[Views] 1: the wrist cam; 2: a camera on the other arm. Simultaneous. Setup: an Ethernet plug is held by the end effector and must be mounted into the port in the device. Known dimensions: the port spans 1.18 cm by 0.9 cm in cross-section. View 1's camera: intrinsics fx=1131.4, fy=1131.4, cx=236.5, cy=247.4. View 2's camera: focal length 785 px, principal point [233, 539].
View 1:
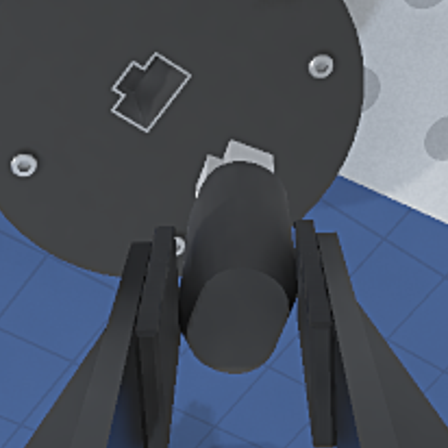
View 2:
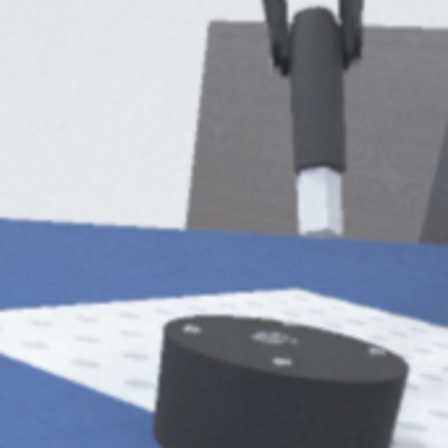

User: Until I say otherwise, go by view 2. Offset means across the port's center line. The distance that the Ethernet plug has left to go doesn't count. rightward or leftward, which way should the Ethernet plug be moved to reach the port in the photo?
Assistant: leftward
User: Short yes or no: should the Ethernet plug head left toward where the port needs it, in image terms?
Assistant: Yes
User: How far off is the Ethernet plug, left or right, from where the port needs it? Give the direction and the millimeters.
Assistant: 8 mm right
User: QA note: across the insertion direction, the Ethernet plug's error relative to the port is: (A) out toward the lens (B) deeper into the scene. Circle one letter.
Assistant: A
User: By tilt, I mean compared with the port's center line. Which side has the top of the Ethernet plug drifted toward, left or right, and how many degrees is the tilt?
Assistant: Left, 13°
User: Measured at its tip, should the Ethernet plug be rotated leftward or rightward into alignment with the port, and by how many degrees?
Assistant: Leftward, 13°
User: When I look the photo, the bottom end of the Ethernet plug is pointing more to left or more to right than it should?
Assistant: right
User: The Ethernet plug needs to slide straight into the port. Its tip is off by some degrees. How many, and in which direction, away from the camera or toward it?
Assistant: 14 degrees, toward the camera.
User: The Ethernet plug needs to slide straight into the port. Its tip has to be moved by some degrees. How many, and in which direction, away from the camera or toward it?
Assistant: 14 degrees, away from the camera.
